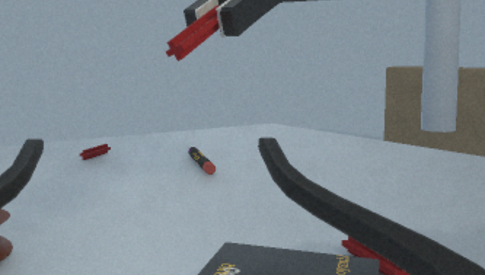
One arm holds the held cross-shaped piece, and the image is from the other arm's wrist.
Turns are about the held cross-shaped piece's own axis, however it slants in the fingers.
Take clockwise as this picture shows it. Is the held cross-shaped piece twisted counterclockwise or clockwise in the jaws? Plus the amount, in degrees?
Counterclockwise, 21°
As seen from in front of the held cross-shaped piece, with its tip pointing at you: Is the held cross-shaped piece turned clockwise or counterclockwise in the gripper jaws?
Counterclockwise
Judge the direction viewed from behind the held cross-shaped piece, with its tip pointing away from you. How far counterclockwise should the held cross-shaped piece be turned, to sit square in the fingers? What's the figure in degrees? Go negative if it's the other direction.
21
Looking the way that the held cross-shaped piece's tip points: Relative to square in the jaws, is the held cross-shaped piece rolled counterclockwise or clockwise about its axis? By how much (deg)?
Clockwise, 21°
